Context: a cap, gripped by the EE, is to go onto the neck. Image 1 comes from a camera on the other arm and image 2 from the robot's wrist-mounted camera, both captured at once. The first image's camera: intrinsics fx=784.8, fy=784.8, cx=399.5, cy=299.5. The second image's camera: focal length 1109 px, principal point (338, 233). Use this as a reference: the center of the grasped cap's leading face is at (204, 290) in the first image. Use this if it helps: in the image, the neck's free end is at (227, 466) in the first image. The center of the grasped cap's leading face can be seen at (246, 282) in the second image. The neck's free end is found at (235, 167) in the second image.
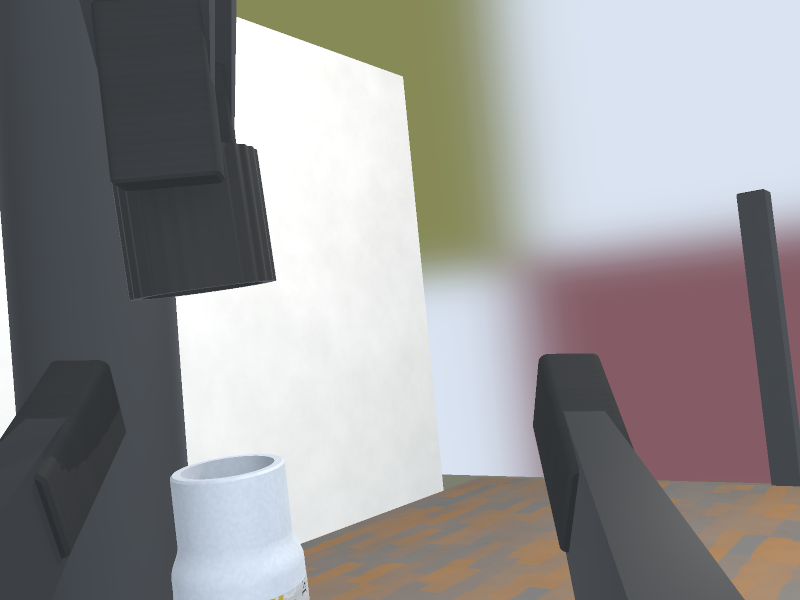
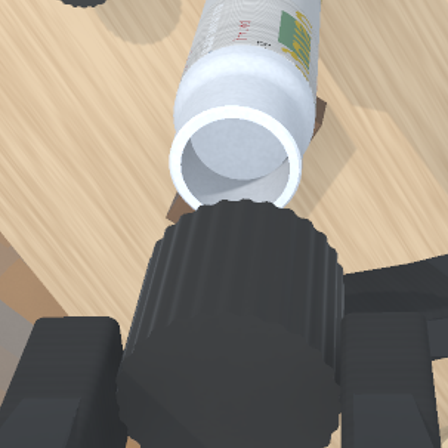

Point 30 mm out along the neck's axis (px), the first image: (208, 298)
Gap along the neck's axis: 31.5 mm
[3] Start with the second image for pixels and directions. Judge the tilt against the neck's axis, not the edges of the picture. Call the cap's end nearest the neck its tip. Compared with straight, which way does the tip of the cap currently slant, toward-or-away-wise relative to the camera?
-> Toward the camera
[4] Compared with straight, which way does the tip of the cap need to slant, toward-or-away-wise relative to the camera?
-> Away from the camera
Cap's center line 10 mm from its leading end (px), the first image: (195, 232)
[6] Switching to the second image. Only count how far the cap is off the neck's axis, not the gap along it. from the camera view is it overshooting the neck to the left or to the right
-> to the right
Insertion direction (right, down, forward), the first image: [0.11, 0.99, 0.02]
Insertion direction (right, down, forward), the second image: [0.00, -0.51, 0.86]
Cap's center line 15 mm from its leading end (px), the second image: (235, 358)
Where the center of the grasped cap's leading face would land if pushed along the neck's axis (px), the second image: (261, 168)
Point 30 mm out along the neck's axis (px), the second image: (216, 275)
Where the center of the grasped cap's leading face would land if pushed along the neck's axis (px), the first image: (224, 472)
